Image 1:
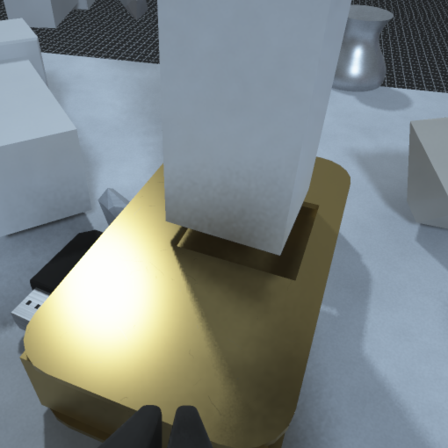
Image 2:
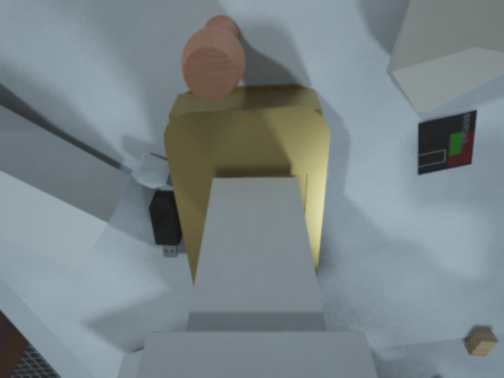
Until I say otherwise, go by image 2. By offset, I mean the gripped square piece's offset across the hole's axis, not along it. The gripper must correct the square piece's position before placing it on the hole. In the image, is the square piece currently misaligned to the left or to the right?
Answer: To the left
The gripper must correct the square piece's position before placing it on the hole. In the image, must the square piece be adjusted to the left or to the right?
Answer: To the right
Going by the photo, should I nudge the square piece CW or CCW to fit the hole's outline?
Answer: Nudge it 2° CCW.
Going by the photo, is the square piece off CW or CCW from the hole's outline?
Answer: It's off 2° CW.
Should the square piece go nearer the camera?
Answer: No
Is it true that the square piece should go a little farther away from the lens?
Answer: Yes
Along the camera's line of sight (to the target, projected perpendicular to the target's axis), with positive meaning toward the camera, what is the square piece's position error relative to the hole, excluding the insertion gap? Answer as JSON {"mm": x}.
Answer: {"mm": 2.8}
